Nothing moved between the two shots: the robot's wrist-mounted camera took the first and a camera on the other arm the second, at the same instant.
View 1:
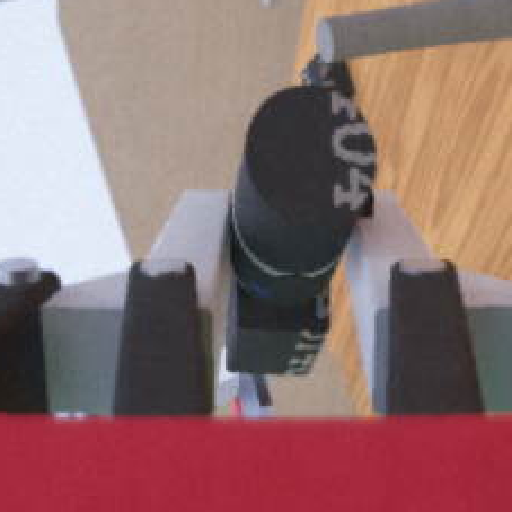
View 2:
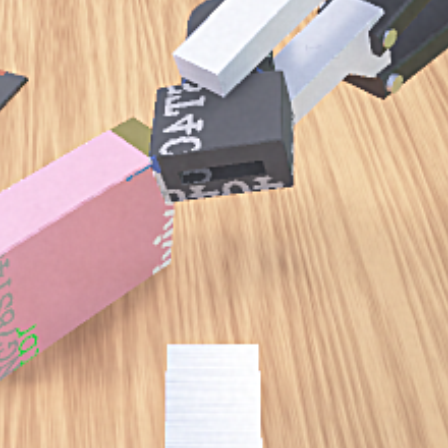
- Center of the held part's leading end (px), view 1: [267, 296]
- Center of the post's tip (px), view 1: [257, 369]
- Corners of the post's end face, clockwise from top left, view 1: [241, 334], [253, 332], [272, 405], [260, 407]
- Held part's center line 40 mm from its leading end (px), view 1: [303, 177]
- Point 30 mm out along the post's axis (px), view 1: [263, 306]
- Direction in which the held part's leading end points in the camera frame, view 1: [-0.13, 0.44, 0.89]
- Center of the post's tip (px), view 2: [212, 348]
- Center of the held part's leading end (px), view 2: [221, 172]
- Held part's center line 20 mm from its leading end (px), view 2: [225, 102]
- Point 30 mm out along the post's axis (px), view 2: [211, 207]
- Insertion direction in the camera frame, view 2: [0.00, 0.89, -0.45]
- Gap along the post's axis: 38.3 mm
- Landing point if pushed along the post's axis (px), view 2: [224, 348]
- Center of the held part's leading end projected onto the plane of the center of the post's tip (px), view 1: [258, 379]
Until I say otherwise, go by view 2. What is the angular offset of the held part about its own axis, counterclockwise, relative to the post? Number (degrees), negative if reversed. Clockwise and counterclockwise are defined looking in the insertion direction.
-14.0
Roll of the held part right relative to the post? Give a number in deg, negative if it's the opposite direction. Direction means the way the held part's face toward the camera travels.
-14.0
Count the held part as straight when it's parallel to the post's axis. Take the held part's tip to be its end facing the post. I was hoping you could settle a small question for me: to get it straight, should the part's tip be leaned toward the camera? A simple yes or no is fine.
No
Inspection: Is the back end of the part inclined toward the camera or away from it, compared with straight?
The back end is inclined 3.2° away from the camera.
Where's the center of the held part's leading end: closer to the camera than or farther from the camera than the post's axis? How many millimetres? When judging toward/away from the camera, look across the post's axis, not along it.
Closer, 0.1 mm
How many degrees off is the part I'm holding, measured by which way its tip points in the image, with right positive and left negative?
-2.8°
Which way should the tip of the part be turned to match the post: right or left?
Right
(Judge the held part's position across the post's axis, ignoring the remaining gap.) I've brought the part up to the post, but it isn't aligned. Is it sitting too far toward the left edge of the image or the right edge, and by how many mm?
The right edge, 1.9 mm
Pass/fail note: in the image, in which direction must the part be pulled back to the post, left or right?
Left
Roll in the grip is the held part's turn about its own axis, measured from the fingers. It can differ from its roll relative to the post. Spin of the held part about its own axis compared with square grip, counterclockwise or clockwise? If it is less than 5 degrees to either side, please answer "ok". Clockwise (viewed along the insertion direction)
ok
